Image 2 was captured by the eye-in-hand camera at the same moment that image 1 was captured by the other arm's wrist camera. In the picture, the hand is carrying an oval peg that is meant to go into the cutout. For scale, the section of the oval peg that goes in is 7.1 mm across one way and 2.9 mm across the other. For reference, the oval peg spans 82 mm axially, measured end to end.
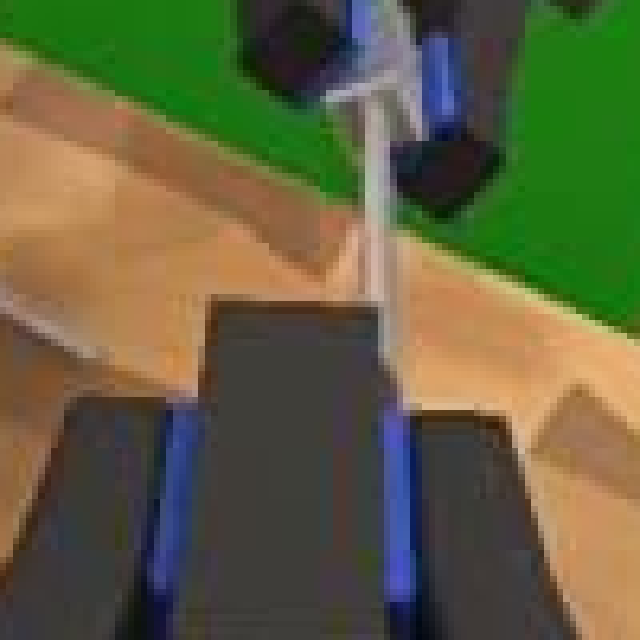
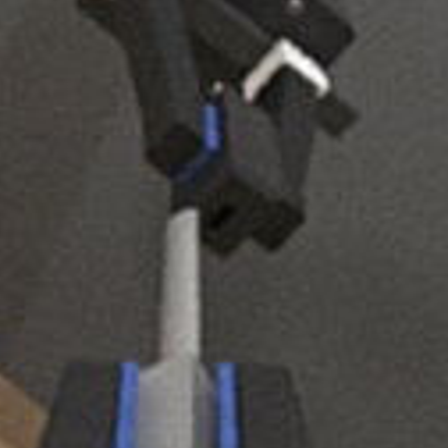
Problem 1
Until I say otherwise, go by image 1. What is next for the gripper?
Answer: Roll the oval peg 23° counterclockwise, as seen from its back end. Shift the oval peg 8.4 mm left and 2.7 mm to the near side. Then slide it straight in.
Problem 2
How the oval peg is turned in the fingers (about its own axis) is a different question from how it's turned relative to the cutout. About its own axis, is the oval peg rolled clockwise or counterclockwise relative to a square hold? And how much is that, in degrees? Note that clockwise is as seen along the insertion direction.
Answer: Counterclockwise, 29°
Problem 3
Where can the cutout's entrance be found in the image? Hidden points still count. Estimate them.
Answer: (294, 401)
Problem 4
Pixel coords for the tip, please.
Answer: (382, 385)
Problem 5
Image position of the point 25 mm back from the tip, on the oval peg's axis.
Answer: (378, 253)
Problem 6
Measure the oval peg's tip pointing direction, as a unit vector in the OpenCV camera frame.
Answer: [-0.01, 0.36, -0.93]
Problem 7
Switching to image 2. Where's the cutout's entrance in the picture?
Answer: (220, 219)
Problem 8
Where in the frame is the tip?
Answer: (182, 218)
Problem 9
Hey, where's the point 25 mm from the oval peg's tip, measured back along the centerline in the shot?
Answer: (180, 280)
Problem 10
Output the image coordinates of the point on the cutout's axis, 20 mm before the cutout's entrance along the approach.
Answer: (222, 265)
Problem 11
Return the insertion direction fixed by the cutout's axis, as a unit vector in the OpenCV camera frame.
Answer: [0.00, -0.39, 0.92]
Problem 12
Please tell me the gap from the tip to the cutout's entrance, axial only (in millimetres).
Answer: 6.8 mm
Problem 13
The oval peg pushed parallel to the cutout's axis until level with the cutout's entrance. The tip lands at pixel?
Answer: (182, 203)
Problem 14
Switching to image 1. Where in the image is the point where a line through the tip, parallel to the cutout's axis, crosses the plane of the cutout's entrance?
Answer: (384, 426)
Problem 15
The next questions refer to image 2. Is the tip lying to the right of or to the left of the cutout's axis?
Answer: Left
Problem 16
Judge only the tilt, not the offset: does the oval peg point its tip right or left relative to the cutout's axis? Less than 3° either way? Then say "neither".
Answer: neither
